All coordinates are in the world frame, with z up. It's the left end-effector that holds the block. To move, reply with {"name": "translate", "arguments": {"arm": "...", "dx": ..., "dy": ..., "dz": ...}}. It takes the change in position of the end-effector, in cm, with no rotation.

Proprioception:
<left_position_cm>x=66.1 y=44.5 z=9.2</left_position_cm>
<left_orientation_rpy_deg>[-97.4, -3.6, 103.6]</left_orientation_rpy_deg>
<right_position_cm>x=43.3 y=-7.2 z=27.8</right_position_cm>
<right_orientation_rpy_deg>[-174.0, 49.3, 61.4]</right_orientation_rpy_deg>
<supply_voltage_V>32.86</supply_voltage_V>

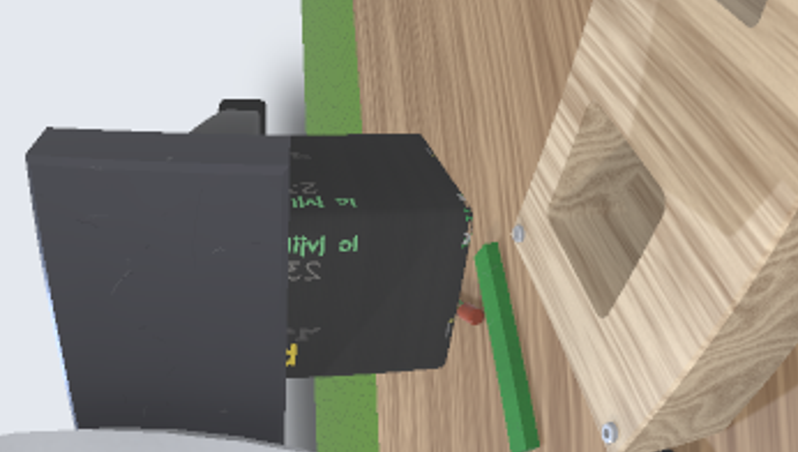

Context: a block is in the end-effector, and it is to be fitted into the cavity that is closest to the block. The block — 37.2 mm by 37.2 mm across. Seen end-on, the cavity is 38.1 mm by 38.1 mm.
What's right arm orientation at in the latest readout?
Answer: [-174.0, 49.3, 61.4]
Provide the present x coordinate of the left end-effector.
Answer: 66.1
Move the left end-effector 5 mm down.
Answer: {"name": "translate", "arguments": {"arm": "left", "dx": 0.0, "dy": 0.0, "dz": -0.5}}
